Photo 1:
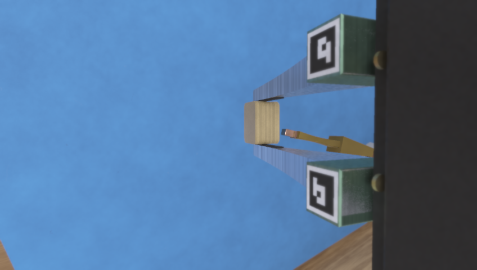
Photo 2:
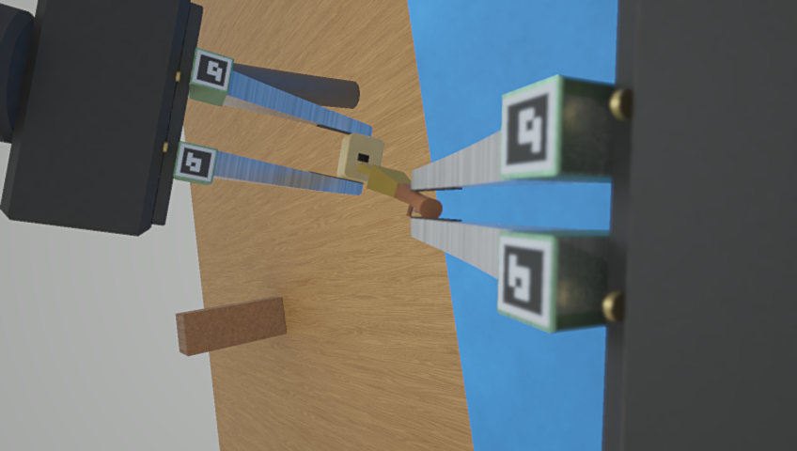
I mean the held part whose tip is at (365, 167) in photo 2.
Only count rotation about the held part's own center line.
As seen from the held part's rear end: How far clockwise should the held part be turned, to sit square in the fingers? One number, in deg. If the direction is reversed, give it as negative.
-11
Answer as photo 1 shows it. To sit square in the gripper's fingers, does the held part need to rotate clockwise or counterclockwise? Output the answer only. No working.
clockwise
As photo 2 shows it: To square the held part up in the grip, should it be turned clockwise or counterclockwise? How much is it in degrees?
11° counterclockwise
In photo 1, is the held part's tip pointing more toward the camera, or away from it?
toward
